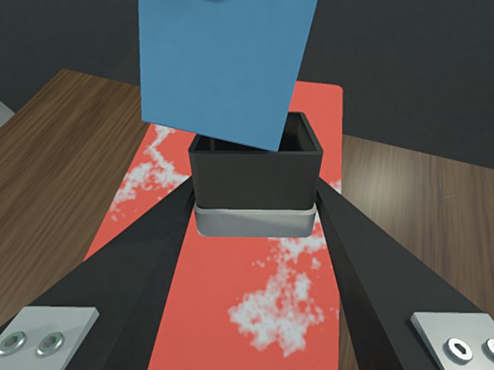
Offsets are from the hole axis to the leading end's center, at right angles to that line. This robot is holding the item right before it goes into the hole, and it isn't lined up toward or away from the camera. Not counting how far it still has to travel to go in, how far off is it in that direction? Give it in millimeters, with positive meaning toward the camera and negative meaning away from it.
+9.4 mm

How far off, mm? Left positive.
13.7 mm

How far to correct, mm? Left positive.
-13.7 mm

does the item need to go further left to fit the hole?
no

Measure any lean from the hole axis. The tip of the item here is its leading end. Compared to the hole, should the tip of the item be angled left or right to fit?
Right.

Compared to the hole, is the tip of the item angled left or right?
Left.

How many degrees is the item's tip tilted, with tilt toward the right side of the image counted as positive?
-11.1°

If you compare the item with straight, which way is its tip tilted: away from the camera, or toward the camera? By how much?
Toward the camera, 3.5 degrees

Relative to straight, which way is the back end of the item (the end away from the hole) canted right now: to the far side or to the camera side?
Far side
